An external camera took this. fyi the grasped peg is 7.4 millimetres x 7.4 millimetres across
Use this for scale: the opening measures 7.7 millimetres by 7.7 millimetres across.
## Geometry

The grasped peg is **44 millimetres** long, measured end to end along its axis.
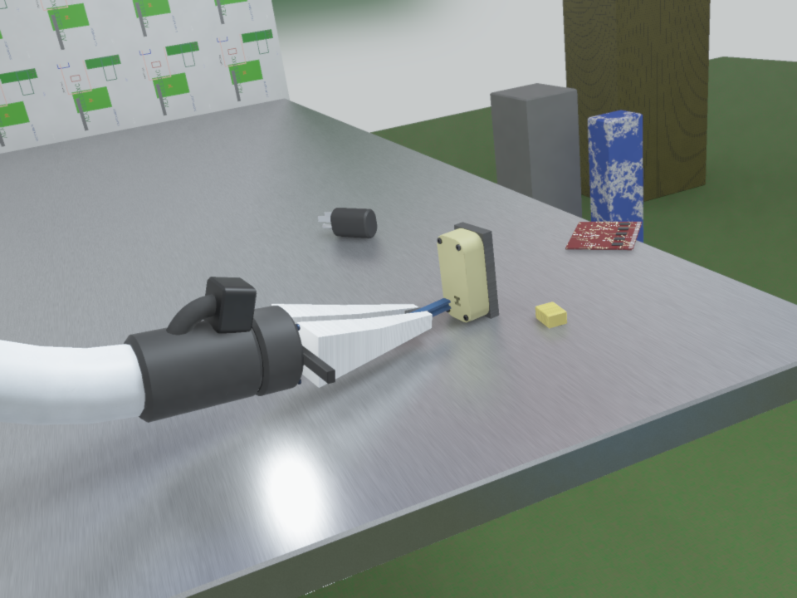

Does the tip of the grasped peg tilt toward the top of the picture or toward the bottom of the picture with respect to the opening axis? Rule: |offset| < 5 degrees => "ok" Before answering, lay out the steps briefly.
Tip at (447, 303)
20 mm back along its center line: (428, 311)
If it were straight, that would be at (426, 311)
The difference has a component of 0.7 px toward the bottom of the picture
At about 1.29 px/mm, that's 0.7 / 1.29 = 0.5 mm
Its rear end leans asin(0.5 / 20) = 1° that way, so its tip points toward the top of the picture
=> ok

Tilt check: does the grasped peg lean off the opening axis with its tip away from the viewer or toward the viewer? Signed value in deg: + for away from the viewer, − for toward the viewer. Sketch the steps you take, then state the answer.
If it were straight, the grasped peg would be seen about 59° from end-on
It's seen about 52° from end-on
Its rear end leans 59 - 52 = 7° toward the viewer, so its tip points away from the viewer
=> +7

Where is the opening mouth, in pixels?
(457, 301)

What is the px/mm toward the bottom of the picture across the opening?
1.3

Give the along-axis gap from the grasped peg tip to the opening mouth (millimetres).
8.9 mm

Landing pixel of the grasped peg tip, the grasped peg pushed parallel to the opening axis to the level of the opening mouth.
(456, 299)
